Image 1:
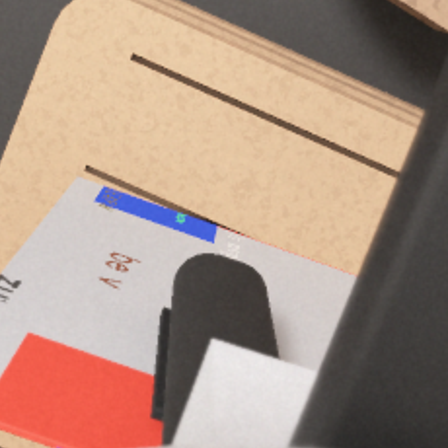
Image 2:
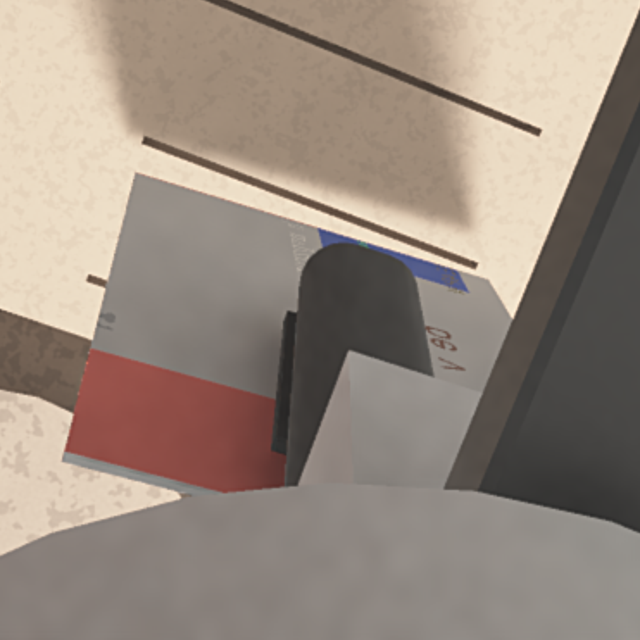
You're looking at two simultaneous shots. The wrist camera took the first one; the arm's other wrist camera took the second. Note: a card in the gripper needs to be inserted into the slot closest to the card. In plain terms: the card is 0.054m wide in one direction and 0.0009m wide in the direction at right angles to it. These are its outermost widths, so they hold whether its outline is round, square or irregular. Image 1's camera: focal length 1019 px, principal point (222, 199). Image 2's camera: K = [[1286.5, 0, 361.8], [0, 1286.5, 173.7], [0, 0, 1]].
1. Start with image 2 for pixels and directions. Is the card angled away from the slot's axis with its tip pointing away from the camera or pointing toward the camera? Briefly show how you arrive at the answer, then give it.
If it were straight, the card would be seen about 20° from end-on
It's seen about 18° from end-on
Its rear end leans 20 - 18 = 2° toward the camera, so its tip points away from the camera
Answer: away
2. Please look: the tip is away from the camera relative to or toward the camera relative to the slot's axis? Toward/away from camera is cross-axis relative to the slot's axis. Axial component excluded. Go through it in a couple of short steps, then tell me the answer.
Image 2: tip at (315, 229), slot at (315, 205)
Image 1: tip at (217, 228), slot at (217, 226)
Let g be the gap along the axis, d the offset away from image 2's camera, and s the offset to the right in image 2
s ≈ -0.8 mm
In image 2 it looks 3.4 mm out along the axis: 0.32 g + 0.95 d + 0.01 s = 3.4
In image 1 it looks 0.3 mm out along the axis: 0.27 g - 0.84 d + 0.47 s = 0.3
Solving: g = 6.7 mm, d = 1.3 mm
Answer: away
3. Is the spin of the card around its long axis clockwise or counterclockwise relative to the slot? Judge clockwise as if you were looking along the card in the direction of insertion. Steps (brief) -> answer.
Across its tip, its midline runs from (144, 177) to (478, 278)
Matched to the slot, that would run from (148, 165) to (474, 290)
So it's rolled about 4° counterclockwise
Answer: counterclockwise
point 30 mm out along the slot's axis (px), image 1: (202, 275)
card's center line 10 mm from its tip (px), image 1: (213, 245)
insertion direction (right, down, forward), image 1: [0.07, -0.23, 0.97]
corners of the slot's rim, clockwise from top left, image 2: (150, 138), (473, 260), (469, 268), (147, 146)
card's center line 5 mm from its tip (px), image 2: (318, 239)
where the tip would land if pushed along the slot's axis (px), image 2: (311, 214)
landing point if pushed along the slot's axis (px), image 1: (220, 218)
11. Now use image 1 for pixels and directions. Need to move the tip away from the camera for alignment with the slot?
yes
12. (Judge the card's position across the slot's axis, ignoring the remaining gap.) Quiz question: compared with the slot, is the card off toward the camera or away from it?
Toward it
